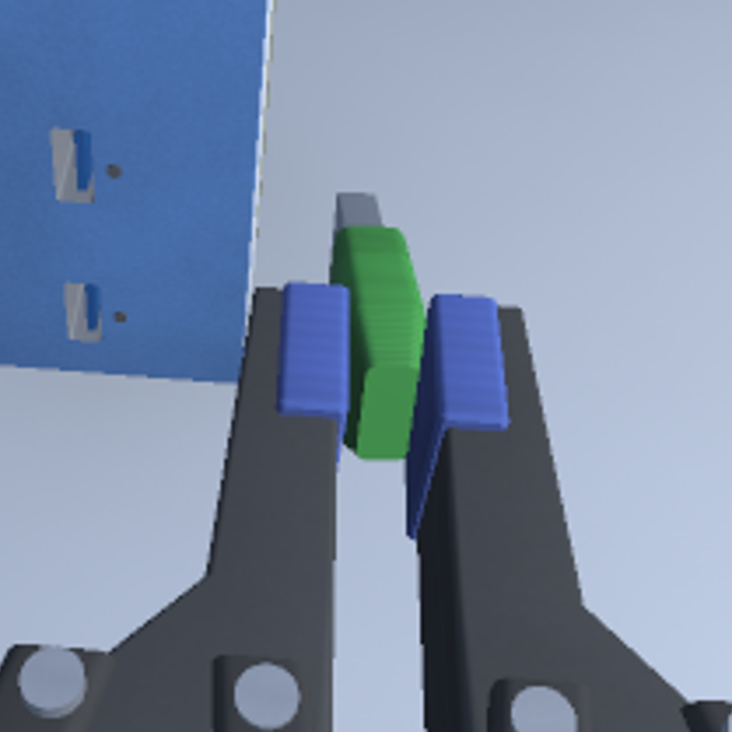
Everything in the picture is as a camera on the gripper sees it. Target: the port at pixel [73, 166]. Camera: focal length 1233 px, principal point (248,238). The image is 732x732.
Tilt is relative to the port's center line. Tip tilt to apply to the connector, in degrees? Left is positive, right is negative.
-3°
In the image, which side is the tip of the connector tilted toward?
Left
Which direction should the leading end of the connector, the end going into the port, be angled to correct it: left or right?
right
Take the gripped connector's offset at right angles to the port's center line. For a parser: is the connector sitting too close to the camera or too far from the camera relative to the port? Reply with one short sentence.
It is too close to the camera.
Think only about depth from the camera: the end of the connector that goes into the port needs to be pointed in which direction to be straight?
Toward the camera
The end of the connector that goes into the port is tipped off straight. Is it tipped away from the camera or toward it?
away
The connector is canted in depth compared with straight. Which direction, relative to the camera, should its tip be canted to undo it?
Toward the camera
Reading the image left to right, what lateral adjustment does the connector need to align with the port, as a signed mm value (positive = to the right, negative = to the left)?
-35 mm
